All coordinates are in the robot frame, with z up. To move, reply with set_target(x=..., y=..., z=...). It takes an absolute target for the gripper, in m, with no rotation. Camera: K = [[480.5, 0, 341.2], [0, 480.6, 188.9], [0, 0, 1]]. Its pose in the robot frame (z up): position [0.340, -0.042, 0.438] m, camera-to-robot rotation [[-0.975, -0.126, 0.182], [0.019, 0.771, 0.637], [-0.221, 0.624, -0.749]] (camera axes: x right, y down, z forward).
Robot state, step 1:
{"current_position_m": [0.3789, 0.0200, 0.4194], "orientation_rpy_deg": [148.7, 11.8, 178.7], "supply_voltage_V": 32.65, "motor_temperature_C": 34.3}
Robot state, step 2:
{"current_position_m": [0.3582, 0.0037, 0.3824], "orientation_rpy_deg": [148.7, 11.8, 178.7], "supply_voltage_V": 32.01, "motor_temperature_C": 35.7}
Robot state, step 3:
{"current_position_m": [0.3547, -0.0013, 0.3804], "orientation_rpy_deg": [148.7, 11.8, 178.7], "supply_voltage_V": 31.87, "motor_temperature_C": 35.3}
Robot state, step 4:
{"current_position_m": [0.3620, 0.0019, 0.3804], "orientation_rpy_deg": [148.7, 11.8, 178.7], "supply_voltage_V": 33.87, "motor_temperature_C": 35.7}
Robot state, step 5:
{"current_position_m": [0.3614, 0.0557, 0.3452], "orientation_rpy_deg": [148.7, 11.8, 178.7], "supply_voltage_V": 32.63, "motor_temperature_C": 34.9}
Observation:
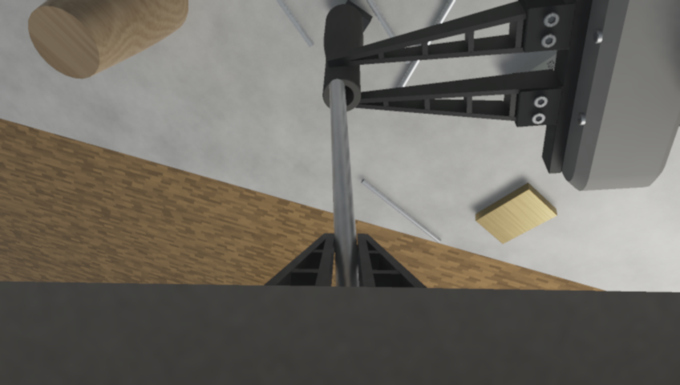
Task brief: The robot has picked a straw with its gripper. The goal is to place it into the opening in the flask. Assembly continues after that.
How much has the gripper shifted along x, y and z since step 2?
[0.0032, 0.0520, -0.0372]
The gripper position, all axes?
[0.3614, 0.0557, 0.3452]
